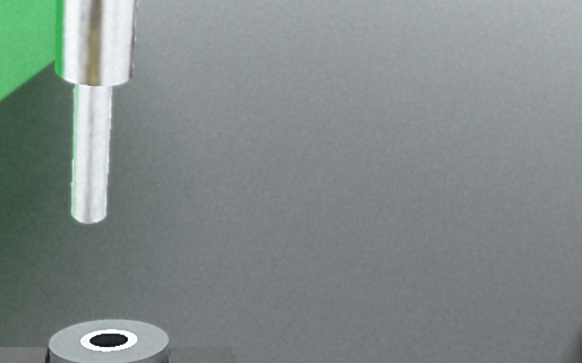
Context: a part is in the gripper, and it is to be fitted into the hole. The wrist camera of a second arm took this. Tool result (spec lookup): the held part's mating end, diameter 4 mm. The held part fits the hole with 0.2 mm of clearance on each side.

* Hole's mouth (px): [109, 340]
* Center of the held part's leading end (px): [88, 217]
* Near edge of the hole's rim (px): [109, 347]
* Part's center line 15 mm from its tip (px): [92, 97]
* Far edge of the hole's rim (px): [108, 333]
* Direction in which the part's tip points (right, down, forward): [-0.10, 0.80, 0.59]
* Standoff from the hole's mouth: 11.6 mm
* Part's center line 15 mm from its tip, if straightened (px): [82, 87]
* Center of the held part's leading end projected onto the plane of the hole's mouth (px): [92, 310]
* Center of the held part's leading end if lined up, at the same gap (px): [104, 240]
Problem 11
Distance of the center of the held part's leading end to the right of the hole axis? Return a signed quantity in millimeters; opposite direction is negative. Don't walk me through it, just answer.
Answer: -1.7
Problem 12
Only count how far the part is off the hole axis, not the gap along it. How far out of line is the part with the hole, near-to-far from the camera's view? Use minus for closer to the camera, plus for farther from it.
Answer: +10.0 mm
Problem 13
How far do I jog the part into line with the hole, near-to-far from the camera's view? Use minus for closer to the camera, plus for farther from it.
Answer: -10.0 mm
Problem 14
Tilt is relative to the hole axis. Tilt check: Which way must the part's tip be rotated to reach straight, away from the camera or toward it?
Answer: The tip must be rotated 17° toward the camera.
